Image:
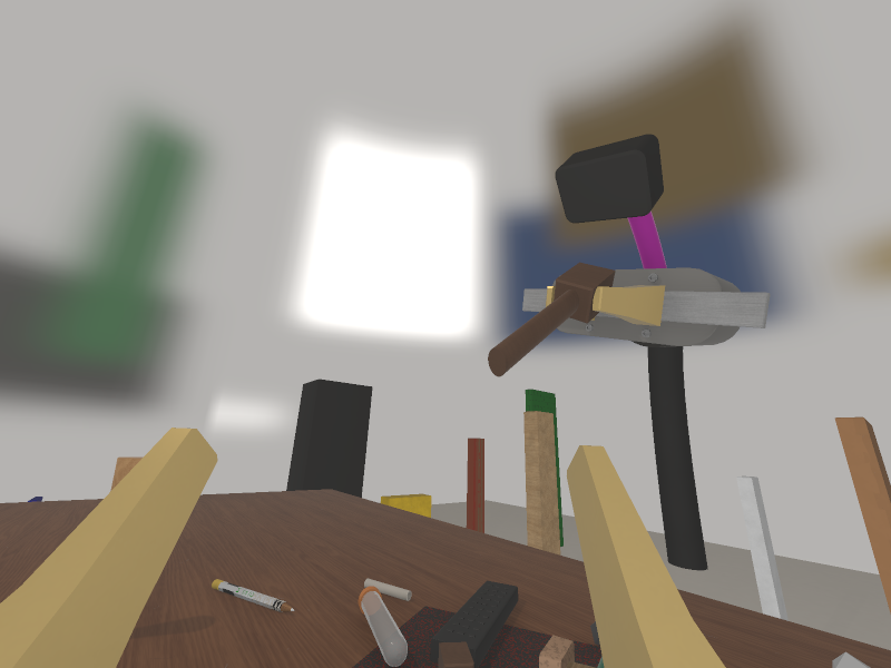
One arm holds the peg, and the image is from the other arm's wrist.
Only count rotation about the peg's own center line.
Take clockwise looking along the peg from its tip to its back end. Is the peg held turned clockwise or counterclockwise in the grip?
Clockwise
